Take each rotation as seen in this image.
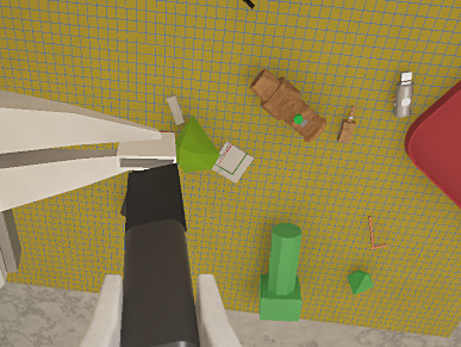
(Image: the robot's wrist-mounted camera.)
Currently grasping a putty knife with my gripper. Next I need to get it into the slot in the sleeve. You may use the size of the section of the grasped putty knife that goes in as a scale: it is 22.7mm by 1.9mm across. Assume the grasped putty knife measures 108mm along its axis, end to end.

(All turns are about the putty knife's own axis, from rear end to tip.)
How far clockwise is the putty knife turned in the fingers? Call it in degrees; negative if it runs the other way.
-13
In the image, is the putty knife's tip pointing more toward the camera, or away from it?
Away
